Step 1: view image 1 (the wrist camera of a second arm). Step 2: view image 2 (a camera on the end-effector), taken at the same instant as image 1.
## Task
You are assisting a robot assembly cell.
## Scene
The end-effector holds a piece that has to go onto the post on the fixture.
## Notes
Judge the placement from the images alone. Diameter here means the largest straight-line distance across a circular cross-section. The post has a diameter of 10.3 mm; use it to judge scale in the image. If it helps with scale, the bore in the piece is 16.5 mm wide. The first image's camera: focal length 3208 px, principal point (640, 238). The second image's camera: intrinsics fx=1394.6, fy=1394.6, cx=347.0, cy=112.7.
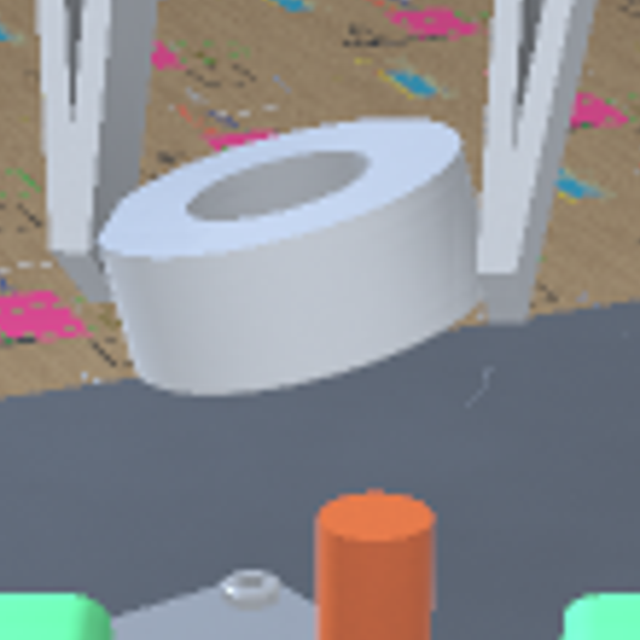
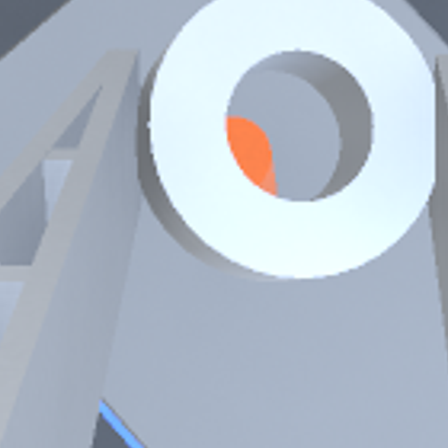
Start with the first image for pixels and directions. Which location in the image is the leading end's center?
(315, 318)
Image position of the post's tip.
(376, 516)
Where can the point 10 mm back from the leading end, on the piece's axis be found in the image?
(286, 213)
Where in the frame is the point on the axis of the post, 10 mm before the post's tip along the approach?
(377, 413)
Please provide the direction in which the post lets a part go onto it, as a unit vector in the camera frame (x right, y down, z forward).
[-0.04, 0.94, 0.33]
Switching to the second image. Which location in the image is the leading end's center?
(272, 140)
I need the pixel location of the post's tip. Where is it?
(231, 155)
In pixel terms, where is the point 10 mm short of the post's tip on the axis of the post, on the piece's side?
(227, 145)
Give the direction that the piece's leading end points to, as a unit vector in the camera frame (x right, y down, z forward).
[-0.29, 0.15, 0.95]
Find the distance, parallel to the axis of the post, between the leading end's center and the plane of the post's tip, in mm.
18.6 mm
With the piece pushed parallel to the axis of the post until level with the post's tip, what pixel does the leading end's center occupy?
(275, 160)
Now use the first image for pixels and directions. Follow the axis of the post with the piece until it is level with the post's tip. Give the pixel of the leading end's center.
(314, 510)
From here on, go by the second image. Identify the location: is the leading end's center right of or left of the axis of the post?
Right
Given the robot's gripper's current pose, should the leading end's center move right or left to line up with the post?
Left
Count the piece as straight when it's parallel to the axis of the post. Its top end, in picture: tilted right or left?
right
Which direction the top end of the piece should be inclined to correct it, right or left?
It should be inclined to the left.
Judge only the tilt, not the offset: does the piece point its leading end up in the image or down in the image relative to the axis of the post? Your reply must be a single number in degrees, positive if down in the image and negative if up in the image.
0
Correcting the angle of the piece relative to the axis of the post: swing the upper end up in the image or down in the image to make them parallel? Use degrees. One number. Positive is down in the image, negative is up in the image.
0
